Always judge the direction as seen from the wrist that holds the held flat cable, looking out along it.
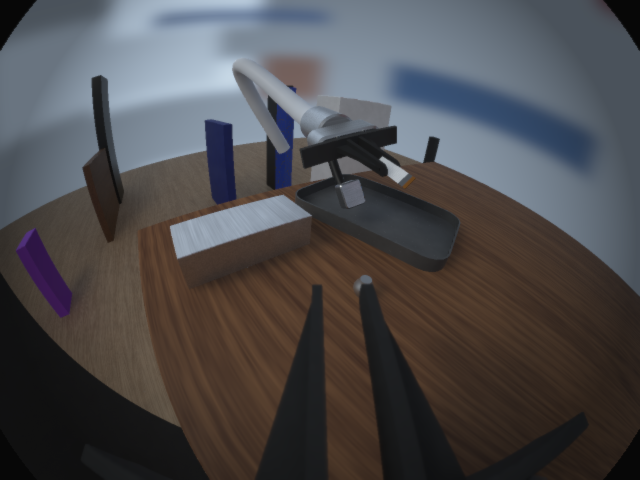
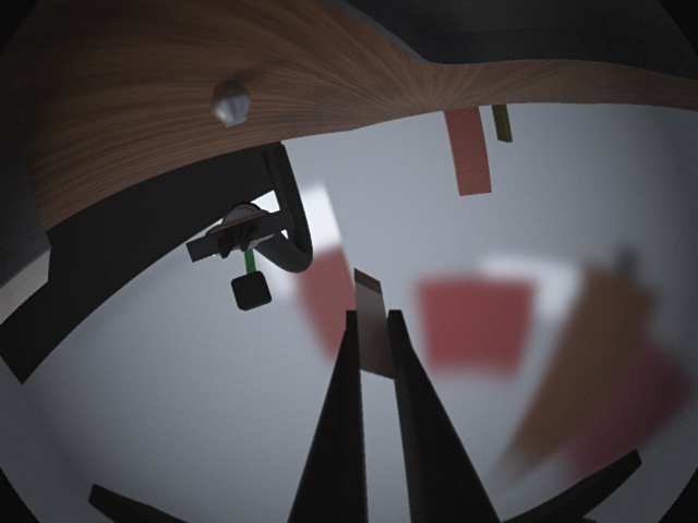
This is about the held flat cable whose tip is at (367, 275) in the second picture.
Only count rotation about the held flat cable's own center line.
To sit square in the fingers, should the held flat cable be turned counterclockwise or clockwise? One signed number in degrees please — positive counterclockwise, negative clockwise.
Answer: 31.9

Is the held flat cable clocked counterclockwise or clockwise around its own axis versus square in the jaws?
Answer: clockwise

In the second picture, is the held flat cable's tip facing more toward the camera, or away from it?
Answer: away
